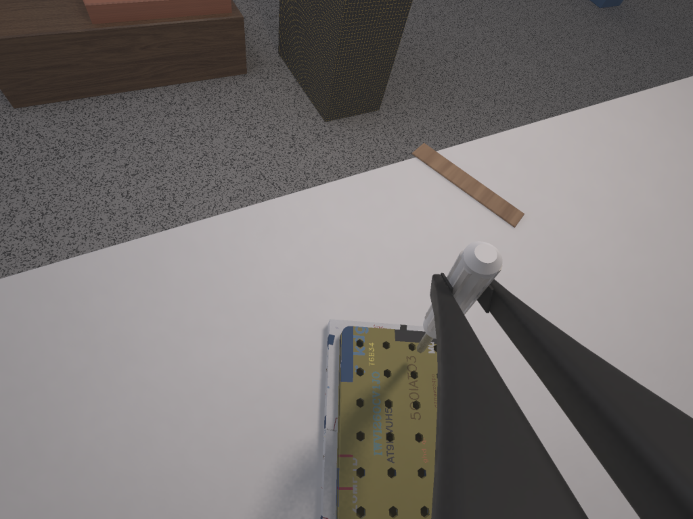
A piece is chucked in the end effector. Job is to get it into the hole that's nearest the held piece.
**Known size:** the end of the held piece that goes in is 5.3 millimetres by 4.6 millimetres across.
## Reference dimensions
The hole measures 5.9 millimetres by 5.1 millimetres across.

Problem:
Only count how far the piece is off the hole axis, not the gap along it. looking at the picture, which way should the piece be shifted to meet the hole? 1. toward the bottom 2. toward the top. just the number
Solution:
2

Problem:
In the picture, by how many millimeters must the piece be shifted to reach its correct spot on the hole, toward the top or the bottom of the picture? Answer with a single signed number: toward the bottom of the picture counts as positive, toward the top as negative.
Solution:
-6 mm

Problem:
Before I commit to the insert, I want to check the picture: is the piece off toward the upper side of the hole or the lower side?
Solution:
It's off toward the lower side in the picture.

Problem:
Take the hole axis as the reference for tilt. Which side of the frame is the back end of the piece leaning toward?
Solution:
Left

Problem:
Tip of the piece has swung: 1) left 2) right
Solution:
2

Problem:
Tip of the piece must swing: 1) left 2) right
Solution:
1
